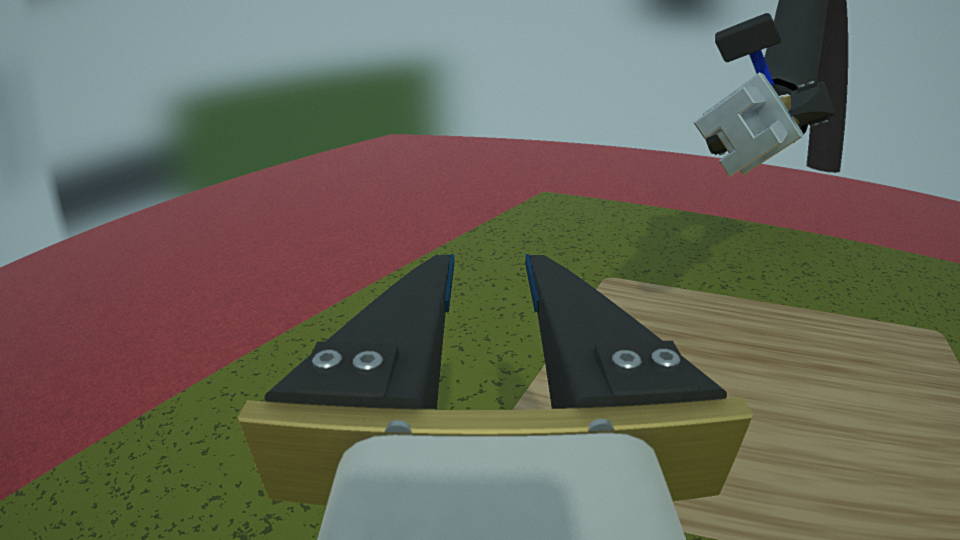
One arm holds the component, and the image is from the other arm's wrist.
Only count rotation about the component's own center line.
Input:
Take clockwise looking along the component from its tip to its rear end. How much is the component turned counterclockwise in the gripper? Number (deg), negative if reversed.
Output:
14.9
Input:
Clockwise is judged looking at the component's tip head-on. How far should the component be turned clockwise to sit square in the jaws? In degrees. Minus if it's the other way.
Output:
14.9
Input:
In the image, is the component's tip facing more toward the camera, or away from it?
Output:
toward
